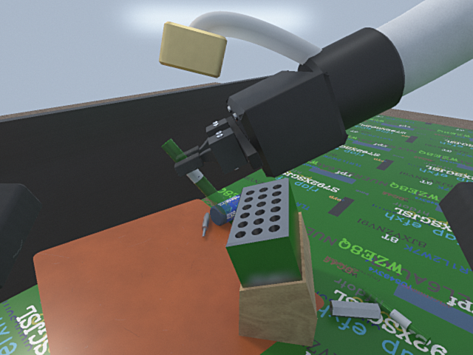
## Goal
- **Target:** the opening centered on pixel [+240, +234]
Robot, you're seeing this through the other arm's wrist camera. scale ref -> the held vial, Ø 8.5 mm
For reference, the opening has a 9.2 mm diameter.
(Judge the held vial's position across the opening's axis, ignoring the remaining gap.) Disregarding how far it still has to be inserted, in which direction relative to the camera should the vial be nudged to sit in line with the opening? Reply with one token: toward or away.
away
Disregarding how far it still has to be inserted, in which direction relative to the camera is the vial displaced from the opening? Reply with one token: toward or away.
toward
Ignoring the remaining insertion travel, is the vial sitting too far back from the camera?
No.
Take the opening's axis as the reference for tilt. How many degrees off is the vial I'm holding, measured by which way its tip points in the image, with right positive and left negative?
19°
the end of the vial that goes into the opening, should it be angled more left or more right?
left
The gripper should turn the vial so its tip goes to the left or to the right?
So the tip goes to the left.
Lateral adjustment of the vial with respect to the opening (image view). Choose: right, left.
Right
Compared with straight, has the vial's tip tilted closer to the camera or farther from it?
Closer to the camera.
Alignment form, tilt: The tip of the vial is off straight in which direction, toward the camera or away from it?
The tip is off straight by 7° toward the camera.
